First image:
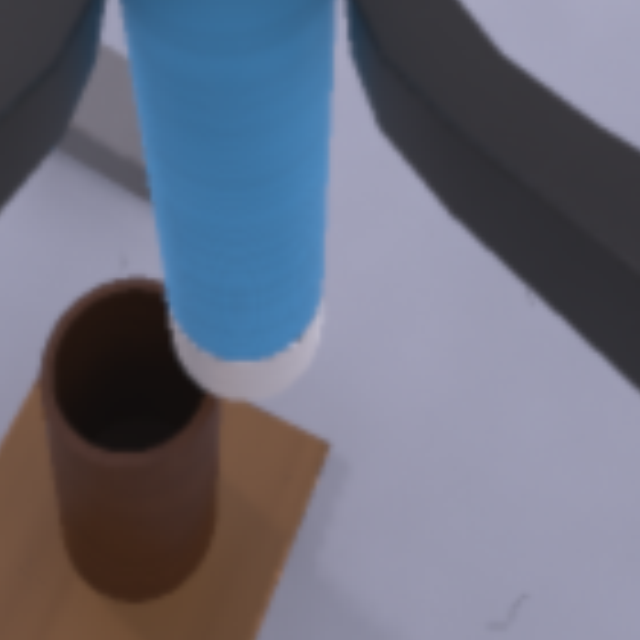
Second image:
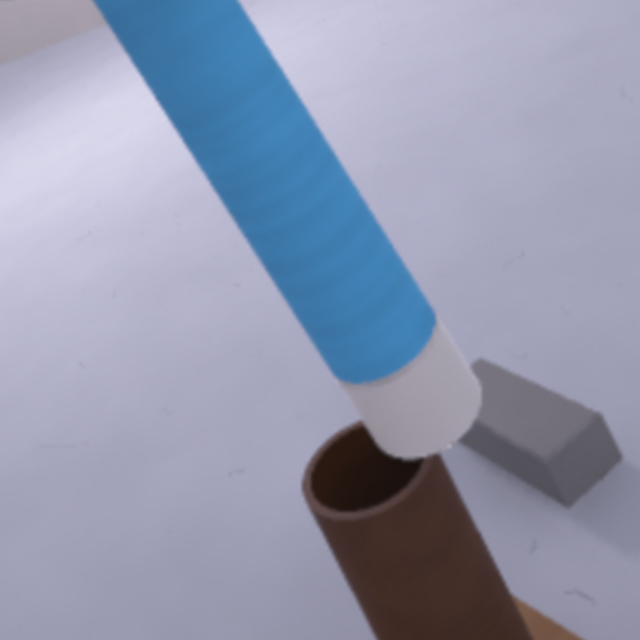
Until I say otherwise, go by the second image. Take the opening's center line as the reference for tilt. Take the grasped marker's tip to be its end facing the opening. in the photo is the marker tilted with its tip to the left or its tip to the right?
right
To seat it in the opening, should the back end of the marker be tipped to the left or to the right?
right
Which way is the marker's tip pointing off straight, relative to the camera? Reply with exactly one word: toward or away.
away
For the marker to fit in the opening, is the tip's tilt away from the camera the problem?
Yes
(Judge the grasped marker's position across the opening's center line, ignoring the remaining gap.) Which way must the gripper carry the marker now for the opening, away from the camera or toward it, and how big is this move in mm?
Away from the camera, 7.4 mm.
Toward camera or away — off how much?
7.4 mm toward the camera.
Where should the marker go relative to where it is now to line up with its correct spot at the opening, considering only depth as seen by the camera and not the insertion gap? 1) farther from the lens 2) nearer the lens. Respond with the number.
1
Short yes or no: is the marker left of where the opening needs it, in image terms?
No
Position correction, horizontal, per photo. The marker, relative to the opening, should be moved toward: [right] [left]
Left
